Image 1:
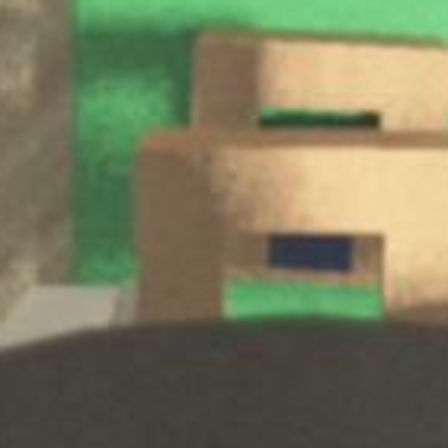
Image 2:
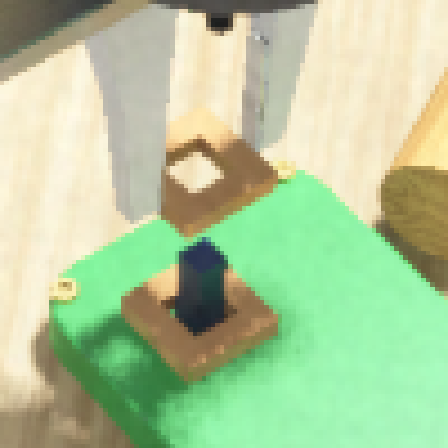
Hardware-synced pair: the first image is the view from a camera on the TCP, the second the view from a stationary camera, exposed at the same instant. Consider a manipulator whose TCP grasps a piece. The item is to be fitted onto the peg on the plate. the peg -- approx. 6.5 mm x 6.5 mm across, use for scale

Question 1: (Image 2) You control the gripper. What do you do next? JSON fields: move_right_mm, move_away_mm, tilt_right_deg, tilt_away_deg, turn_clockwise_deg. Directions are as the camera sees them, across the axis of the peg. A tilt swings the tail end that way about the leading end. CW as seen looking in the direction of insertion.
{"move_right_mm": 2.3, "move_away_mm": -2.5, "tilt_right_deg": -1, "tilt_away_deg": -2, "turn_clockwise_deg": 2}
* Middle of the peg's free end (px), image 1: (311, 232)
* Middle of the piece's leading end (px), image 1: (302, 280)
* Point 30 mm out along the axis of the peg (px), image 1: (293, 418)
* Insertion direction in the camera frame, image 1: [0.06, -0.37, 0.93]
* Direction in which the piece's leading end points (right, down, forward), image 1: [0.02, -0.35, 0.94]
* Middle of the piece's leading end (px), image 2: (194, 180)
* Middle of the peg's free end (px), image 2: (203, 255)
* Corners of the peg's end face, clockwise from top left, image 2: (178, 251), (206, 236), (228, 258), (199, 274)
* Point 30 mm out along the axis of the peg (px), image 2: (209, 143)
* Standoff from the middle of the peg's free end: 17.1 mm
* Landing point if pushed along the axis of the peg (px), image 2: (191, 243)
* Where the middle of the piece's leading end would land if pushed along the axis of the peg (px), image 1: (312, 190)

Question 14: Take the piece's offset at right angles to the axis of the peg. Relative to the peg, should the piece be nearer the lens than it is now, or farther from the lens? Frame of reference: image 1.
Farther
